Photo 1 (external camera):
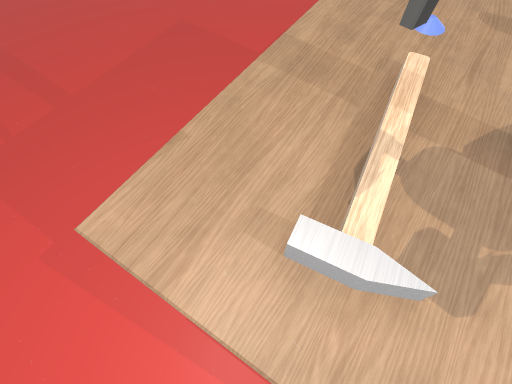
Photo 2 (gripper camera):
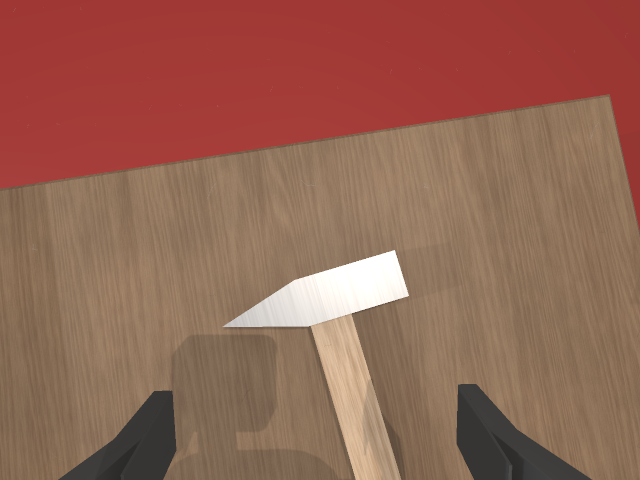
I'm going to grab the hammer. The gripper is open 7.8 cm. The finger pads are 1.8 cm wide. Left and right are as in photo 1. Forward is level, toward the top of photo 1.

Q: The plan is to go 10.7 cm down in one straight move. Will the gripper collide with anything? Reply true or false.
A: false
